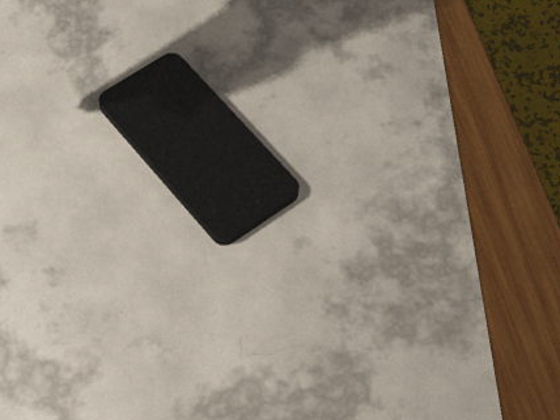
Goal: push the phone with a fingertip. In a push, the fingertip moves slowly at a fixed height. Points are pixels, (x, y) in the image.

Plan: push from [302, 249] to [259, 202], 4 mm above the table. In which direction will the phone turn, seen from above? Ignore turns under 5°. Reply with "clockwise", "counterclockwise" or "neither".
neither
